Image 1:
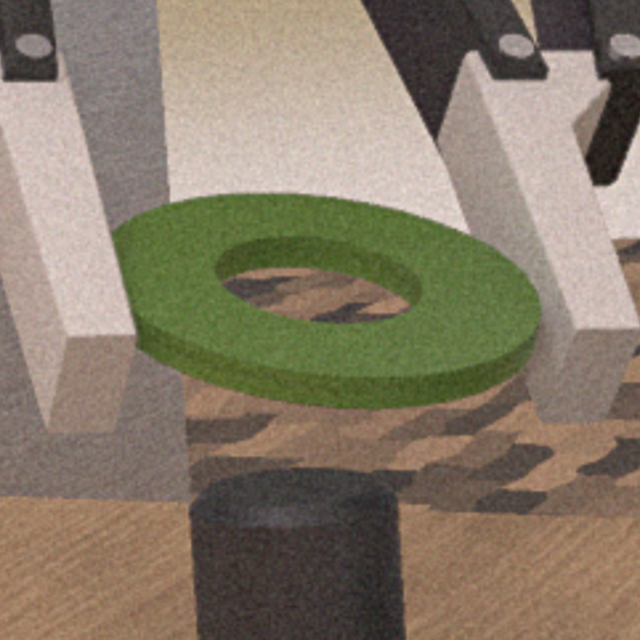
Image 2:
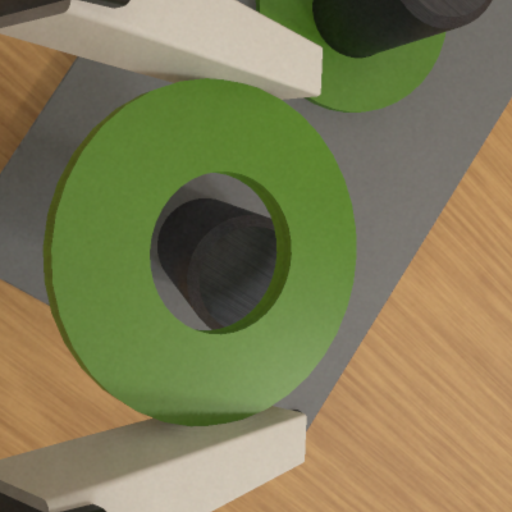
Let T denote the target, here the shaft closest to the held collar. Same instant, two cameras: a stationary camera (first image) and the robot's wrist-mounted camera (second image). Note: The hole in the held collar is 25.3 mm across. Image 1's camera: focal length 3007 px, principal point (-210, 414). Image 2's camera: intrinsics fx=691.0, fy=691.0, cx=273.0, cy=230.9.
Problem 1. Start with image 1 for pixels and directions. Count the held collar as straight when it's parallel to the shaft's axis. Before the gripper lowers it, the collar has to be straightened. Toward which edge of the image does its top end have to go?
Left
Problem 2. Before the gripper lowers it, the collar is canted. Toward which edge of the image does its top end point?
Right
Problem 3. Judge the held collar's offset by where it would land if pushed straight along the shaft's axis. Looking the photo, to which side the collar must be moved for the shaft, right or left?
Left
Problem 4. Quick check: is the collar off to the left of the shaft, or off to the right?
It's off to the right.
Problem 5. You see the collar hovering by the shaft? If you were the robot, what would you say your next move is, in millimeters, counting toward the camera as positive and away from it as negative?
+13.9 mm
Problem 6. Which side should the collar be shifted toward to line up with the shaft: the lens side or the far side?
the lens side
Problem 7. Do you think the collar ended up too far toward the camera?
No
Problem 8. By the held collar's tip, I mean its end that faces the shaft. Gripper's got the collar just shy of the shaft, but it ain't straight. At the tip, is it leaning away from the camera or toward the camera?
Away
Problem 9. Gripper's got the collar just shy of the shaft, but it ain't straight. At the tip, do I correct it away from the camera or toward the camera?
Toward
